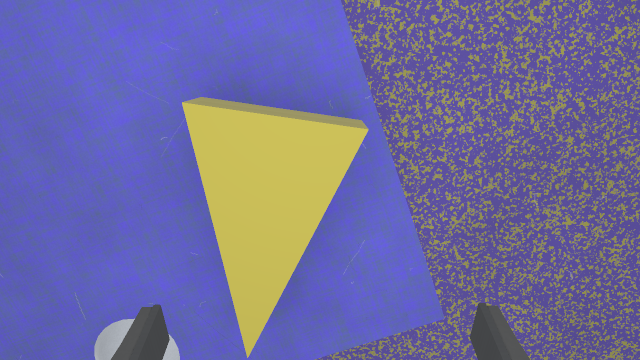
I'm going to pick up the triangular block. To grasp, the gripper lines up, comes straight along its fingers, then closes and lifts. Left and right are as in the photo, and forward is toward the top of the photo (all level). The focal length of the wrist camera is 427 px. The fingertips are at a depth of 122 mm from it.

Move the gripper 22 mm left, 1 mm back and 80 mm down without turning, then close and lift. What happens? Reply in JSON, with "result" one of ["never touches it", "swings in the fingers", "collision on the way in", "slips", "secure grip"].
{"result": "secure grip"}

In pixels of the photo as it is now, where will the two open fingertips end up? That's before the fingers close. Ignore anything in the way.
(178, 224) and (366, 223)

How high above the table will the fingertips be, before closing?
10 mm
